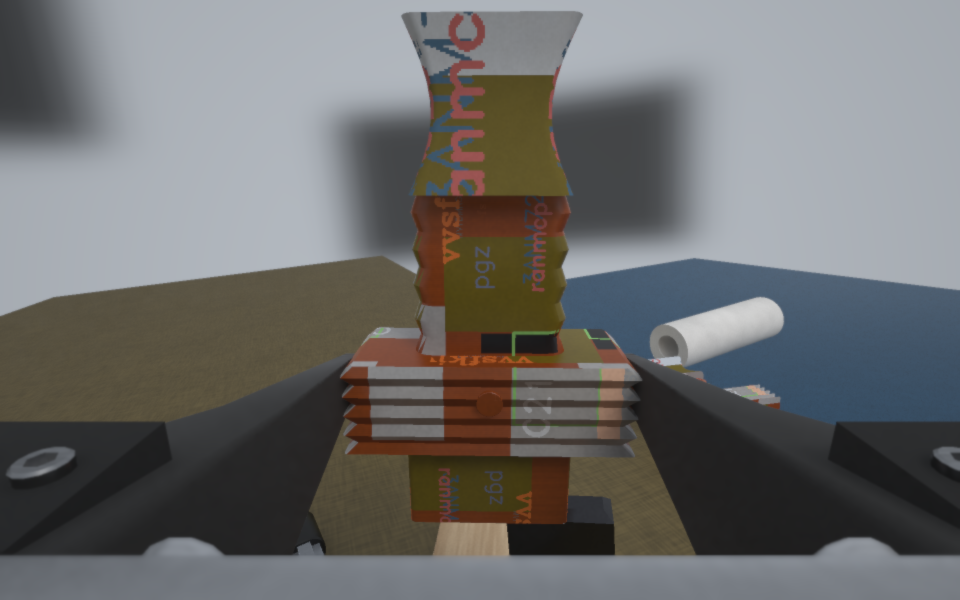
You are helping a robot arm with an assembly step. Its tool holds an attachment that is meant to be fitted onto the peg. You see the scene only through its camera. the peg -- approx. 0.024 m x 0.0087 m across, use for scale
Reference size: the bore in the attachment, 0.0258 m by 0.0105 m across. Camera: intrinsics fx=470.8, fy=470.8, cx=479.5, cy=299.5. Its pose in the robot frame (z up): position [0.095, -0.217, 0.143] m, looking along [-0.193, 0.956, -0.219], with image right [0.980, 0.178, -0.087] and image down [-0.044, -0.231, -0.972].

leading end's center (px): (488, 495)
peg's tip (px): (558, 501)
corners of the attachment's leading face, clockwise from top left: (422, 469), (555, 471), (567, 525), (410, 523)
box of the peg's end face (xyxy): [515, 493, 603, 509]
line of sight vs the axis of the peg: 54°
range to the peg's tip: 12.1 cm
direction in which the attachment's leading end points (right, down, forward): [0.00, 0.96, 0.27]
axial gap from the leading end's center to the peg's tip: 2.3 mm
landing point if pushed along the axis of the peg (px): (489, 503)
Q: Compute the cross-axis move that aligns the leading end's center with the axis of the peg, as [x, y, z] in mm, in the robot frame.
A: [16.1, 1.8, 0.0]
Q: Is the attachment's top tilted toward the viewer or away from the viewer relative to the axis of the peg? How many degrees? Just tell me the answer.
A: 3° toward
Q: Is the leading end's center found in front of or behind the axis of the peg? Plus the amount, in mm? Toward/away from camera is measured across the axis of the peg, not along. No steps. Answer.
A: 0.4 mm behind
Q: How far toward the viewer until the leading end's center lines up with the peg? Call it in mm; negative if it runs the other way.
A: 0.4
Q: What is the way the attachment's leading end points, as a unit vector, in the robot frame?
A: [-0.09, 0.03, -0.99]
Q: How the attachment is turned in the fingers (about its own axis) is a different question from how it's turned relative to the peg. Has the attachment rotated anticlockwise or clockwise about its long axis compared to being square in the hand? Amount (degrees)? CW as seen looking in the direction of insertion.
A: 1° clockwise
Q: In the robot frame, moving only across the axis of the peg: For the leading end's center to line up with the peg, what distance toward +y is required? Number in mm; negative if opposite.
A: 1.8
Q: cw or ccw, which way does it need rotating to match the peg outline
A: cw
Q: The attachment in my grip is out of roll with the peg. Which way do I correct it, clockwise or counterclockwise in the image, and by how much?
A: Clockwise, by 9°.
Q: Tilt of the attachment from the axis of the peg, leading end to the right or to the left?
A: left
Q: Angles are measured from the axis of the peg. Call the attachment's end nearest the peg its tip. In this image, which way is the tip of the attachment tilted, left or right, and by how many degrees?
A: Left, 5 degrees
